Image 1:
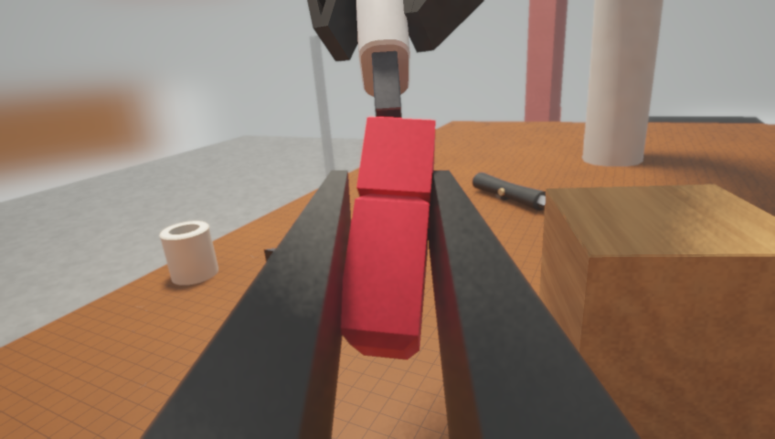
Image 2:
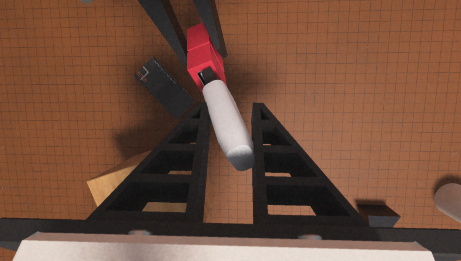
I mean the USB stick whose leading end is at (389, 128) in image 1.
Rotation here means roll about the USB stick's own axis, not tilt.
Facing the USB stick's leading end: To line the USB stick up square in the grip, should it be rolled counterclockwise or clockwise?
counterclockwise
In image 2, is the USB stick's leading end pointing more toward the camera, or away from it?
away
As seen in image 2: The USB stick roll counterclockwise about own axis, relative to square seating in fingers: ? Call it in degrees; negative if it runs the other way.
24
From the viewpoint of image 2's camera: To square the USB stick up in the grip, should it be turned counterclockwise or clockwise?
clockwise
